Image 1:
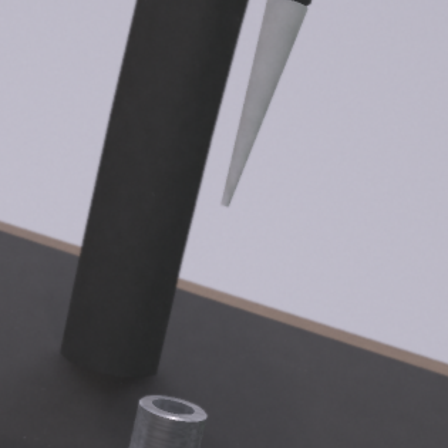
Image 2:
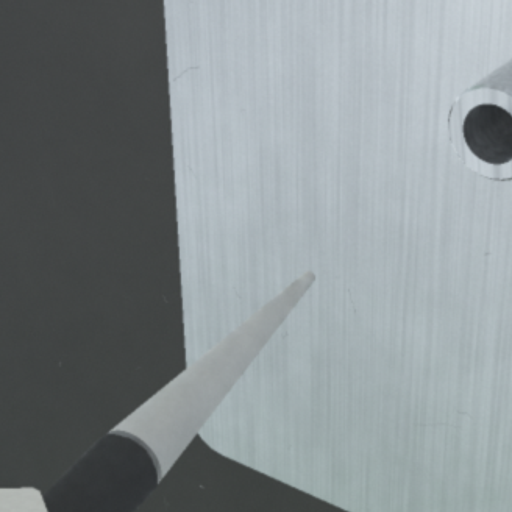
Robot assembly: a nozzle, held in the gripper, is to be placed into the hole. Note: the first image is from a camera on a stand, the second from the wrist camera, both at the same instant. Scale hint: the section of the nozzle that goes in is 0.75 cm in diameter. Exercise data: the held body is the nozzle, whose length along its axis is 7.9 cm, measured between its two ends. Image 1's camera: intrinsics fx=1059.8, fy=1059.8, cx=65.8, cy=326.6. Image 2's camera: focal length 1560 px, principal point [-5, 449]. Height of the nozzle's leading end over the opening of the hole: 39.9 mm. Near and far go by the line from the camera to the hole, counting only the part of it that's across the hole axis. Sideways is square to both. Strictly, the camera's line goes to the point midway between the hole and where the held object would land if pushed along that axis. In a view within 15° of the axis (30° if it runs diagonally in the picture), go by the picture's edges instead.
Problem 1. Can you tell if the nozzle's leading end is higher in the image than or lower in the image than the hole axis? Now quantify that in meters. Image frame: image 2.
Lower, 0.0008 m
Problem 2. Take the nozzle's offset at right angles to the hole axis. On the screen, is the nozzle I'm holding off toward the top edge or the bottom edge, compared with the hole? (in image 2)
bottom
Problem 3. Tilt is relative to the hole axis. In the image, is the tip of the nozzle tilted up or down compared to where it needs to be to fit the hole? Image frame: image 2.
up
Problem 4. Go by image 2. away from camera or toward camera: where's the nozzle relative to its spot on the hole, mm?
away from camera, 0.8 mm
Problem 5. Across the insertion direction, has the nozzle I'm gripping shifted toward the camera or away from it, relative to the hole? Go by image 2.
It has shifted away from the camera.
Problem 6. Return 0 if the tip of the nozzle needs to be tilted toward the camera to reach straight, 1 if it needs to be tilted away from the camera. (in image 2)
0
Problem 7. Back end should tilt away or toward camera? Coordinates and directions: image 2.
away
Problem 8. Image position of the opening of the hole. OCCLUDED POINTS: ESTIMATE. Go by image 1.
[173, 406]
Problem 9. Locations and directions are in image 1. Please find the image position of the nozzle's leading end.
[224, 206]
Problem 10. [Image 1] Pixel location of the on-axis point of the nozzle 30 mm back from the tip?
[274, 45]
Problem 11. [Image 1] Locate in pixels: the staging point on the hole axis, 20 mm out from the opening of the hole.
[195, 308]
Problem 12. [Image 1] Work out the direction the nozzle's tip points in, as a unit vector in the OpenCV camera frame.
[-0.28, 0.95, 0.15]
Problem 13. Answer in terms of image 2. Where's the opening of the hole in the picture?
[491, 134]
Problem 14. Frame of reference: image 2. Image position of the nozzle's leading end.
[309, 276]
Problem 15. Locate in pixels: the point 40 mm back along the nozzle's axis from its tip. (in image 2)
[118, 473]
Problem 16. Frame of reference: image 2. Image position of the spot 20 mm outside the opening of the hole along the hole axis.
[405, 197]
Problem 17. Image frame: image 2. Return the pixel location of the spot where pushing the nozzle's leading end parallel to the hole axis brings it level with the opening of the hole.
[491, 141]
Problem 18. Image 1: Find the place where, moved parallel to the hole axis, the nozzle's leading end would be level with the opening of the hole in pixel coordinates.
[178, 408]
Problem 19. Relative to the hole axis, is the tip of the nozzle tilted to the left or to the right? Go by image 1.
Left
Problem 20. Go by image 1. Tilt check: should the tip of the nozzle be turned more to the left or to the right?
right
